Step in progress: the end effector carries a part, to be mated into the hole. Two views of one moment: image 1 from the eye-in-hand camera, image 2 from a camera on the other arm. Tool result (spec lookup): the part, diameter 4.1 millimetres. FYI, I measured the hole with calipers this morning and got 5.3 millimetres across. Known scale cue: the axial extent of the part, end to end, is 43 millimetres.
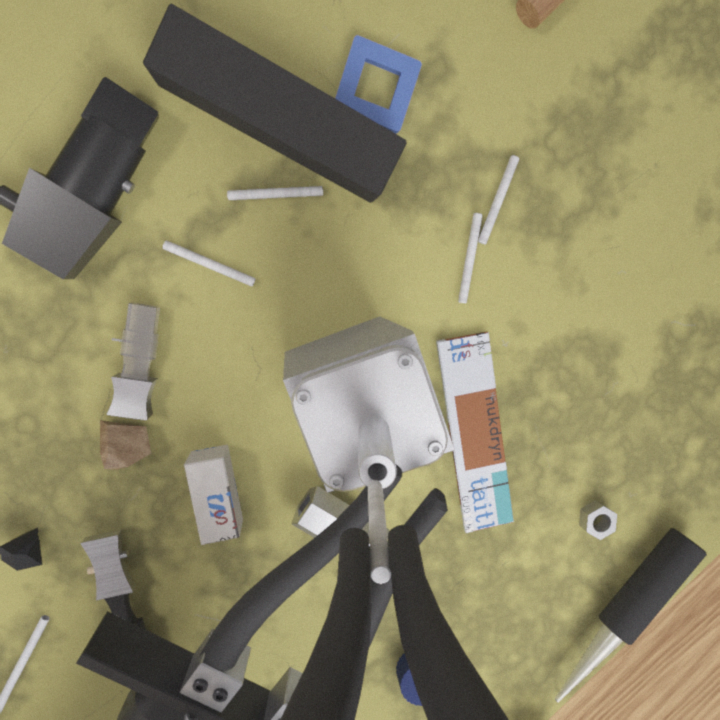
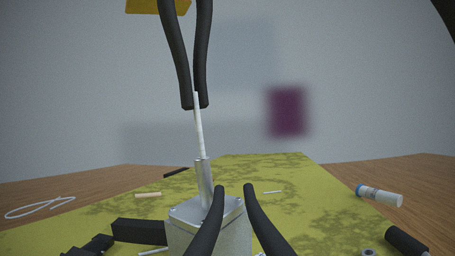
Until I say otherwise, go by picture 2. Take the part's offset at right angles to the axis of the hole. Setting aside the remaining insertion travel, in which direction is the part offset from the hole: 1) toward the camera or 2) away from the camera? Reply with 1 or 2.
1
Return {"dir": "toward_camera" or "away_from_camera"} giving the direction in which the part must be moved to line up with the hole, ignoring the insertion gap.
{"dir": "away_from_camera"}
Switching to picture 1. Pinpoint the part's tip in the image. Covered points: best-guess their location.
(375, 486)
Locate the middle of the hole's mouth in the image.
(377, 472)
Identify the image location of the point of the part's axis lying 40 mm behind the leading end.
(380, 567)
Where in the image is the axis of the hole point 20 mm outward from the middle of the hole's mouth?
(380, 504)
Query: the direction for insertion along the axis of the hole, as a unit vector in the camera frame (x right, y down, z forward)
[0.00, -0.19, 0.98]
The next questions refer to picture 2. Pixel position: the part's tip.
(203, 158)
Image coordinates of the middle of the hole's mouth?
(201, 158)
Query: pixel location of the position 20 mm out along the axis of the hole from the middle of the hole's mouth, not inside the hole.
(197, 128)
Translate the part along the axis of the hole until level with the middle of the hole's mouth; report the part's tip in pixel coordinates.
(203, 159)
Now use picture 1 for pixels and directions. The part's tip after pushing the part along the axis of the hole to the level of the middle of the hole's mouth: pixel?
(375, 486)
